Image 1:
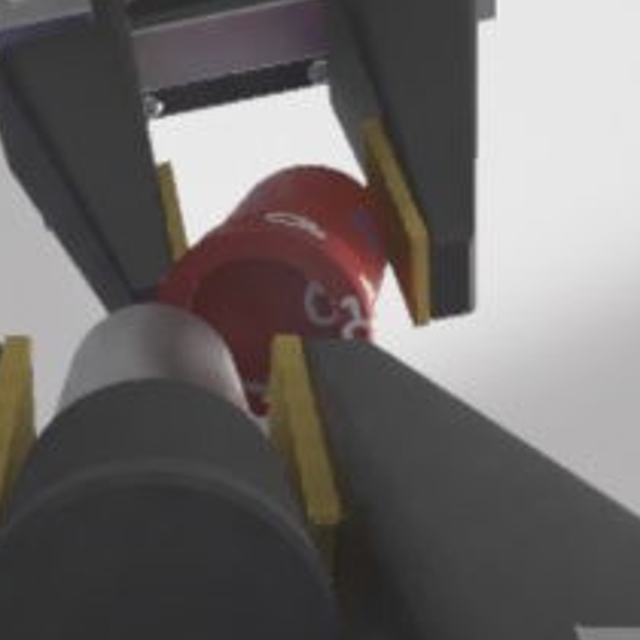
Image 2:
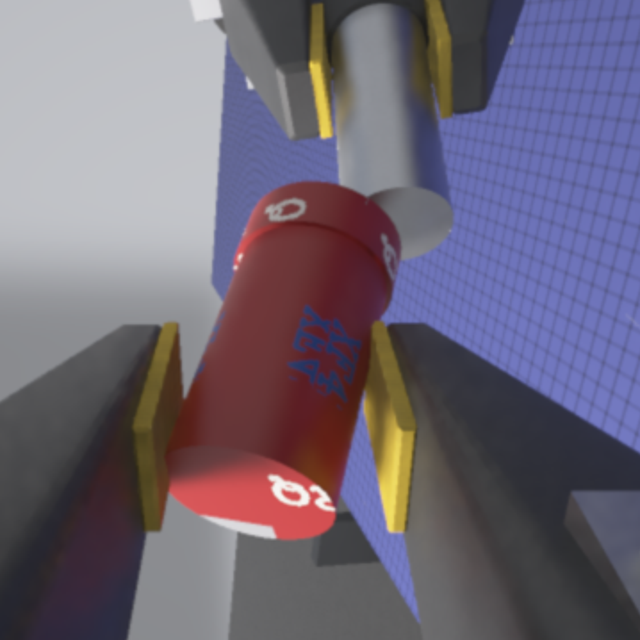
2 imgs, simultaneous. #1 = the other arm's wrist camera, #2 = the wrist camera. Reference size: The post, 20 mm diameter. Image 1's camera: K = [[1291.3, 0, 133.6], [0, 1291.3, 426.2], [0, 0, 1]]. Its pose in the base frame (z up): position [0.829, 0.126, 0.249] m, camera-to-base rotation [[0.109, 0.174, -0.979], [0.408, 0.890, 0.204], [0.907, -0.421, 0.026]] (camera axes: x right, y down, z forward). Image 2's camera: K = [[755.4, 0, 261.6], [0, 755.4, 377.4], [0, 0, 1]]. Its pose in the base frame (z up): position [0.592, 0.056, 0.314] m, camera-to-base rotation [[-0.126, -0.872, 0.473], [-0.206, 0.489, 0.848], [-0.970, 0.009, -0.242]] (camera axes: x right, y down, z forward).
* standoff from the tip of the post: 5.5 mm
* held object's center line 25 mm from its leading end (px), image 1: (286, 286)
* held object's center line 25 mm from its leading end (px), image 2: (290, 351)
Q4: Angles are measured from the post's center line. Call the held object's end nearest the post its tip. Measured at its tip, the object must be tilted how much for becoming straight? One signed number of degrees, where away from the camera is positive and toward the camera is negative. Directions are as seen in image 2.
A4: -8°
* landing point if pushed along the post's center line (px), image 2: (323, 218)
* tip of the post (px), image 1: (151, 387)
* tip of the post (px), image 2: (397, 226)
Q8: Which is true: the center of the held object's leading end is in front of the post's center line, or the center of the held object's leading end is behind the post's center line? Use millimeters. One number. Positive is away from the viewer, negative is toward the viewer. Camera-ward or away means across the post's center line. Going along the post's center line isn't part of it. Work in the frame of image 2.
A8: -4.3
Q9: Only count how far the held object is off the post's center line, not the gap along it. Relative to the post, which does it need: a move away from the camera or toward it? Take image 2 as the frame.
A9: away
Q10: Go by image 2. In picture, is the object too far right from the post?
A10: No
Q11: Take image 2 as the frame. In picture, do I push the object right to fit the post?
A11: Yes
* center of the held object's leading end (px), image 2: (324, 242)
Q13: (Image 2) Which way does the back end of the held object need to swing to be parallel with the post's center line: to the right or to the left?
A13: right
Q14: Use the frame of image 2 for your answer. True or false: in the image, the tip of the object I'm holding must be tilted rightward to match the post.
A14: False
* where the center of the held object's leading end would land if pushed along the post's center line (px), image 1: (261, 346)
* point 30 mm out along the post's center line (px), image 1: (151, 344)
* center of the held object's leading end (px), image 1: (257, 339)
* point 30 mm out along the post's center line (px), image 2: (413, 367)
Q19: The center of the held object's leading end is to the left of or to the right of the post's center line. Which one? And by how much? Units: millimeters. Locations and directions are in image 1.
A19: right, 13.0 mm
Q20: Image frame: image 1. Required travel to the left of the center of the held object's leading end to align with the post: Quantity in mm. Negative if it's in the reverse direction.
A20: 13.0
